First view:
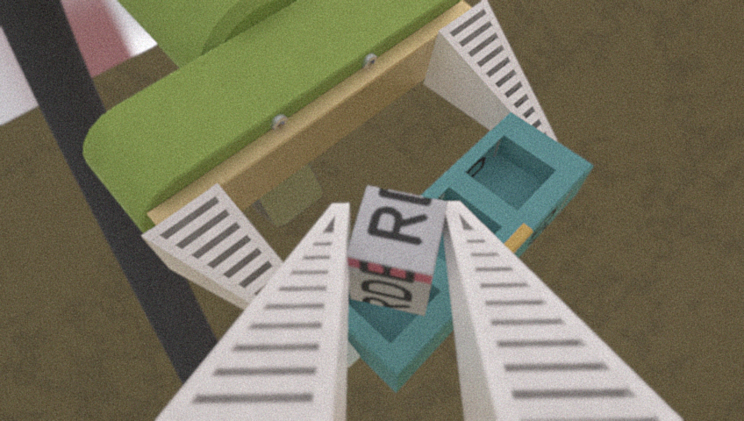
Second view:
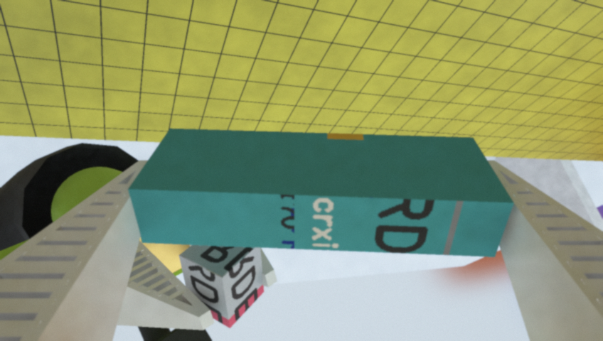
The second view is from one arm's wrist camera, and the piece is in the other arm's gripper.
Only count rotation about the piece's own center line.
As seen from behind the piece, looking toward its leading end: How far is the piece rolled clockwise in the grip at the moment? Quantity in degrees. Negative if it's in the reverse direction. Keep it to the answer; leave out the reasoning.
+15
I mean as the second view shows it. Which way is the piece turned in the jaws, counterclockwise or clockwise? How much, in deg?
15° counterclockwise
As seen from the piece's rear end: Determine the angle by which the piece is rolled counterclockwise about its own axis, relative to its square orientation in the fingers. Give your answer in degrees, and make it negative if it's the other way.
-15
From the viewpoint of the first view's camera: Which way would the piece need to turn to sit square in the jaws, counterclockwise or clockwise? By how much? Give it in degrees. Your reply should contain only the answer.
15° counterclockwise
